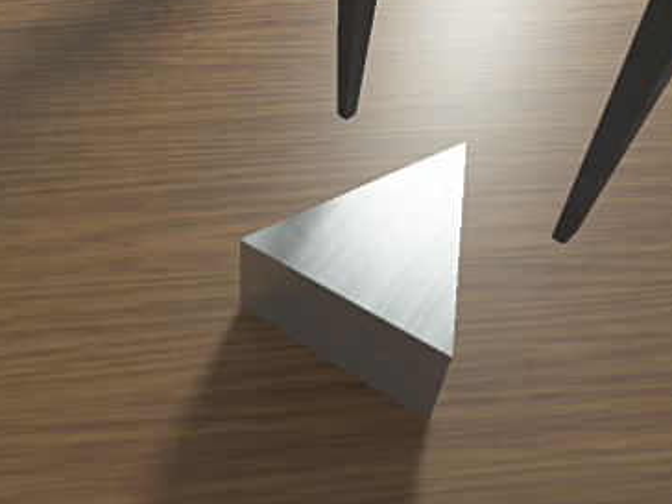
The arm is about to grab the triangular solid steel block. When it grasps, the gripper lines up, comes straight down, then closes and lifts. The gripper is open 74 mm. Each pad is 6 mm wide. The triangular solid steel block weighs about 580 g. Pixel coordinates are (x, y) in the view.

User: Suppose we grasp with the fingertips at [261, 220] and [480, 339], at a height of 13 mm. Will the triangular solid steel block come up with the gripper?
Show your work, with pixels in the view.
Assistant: Way in: clear.
The fingers overlap it by 16 mm from their tips.
Width at the pads: 48 mm
Once gripped, the pads press on it about 20° from head-on.
Weight: about 580 g
Center of mass: [379, 270], 4 mm horizontally from the middle of where it's gripped
The pads can hold that.
Answer: Yes
